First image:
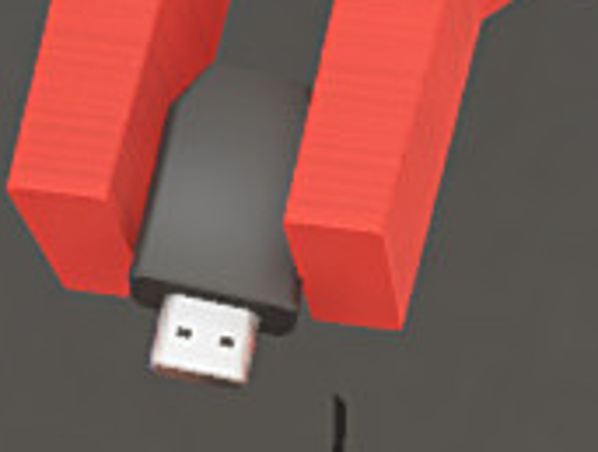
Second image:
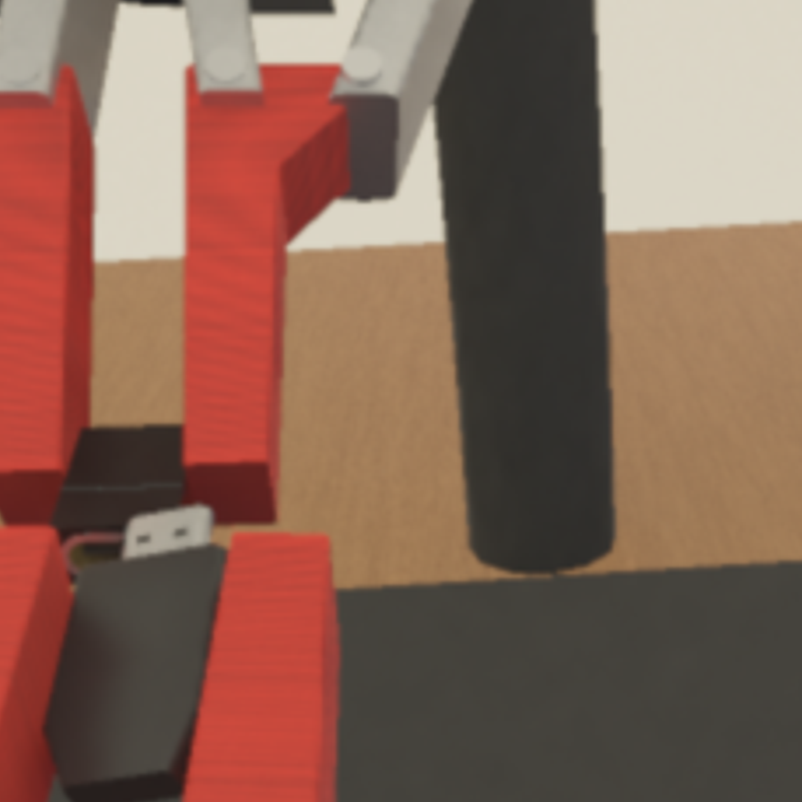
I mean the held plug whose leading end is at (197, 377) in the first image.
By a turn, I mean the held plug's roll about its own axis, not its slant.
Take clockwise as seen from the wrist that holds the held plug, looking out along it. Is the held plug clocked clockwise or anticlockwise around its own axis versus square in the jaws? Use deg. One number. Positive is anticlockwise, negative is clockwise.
14
